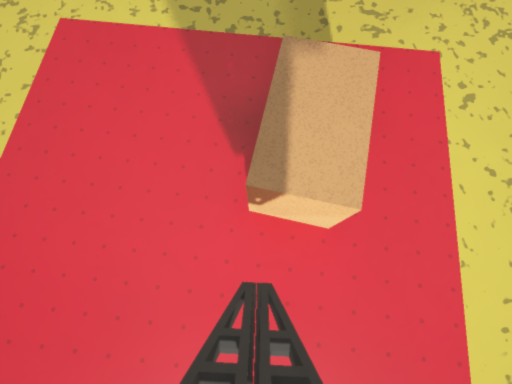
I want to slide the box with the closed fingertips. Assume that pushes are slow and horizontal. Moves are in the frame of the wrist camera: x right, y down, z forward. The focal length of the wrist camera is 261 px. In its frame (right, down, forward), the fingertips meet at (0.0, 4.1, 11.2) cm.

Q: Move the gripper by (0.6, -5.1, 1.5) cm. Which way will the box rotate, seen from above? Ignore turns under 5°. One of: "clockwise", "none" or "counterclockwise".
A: clockwise

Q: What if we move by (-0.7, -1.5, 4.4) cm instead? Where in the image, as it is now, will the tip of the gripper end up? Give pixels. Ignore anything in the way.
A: (244, 235)

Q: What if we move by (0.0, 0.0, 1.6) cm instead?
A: (256, 274)

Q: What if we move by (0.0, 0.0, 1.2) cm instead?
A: (256, 277)

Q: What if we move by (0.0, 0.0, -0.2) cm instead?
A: (256, 288)

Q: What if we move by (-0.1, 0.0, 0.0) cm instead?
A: (255, 286)

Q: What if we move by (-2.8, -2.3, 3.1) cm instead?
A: (205, 223)

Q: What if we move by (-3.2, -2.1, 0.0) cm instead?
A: (181, 236)

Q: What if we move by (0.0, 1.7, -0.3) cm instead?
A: (256, 328)
